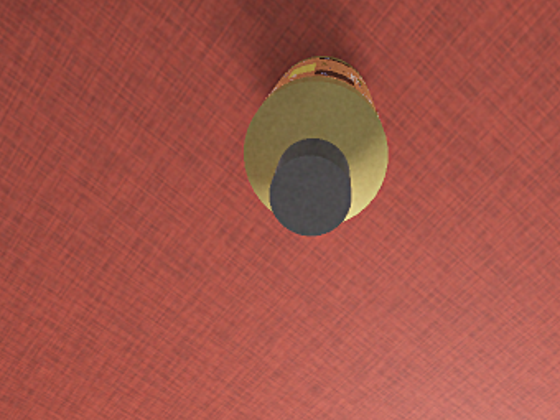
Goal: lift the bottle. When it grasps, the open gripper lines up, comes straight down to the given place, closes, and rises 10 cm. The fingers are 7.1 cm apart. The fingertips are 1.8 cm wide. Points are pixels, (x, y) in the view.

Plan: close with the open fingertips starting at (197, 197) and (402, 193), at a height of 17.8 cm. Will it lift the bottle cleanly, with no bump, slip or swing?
Yes
